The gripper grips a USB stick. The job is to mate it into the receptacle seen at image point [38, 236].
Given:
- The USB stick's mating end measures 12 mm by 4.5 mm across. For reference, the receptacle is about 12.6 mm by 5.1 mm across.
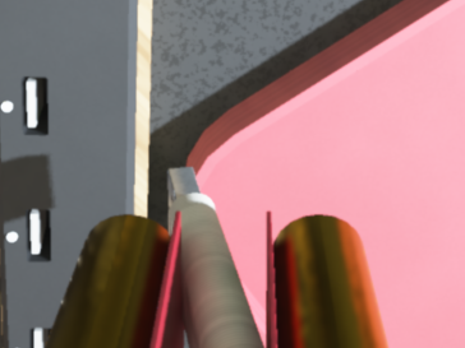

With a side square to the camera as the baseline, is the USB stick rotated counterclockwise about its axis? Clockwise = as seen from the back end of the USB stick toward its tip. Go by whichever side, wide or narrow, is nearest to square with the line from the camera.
no

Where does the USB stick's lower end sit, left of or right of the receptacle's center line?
right

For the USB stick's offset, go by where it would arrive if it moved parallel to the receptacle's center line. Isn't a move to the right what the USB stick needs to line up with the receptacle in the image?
No

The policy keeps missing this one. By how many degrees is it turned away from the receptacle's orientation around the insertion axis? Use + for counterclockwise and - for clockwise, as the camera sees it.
4°

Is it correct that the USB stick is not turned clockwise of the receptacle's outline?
Yes

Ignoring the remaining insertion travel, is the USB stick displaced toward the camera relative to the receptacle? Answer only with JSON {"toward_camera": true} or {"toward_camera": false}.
{"toward_camera": true}

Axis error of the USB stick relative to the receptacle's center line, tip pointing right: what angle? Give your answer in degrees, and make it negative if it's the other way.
-7

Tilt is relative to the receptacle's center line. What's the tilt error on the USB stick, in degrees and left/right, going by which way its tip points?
7° left

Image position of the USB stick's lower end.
(180, 196)

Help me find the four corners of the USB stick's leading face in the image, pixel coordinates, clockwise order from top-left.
(167, 168), (192, 165), (194, 224), (169, 227)

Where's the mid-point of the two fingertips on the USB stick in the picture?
(224, 277)

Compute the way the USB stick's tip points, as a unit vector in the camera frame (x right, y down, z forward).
[-0.24, -0.30, 0.92]

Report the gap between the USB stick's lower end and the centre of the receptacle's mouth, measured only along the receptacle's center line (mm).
21

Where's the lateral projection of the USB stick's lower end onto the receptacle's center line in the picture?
(21, 299)
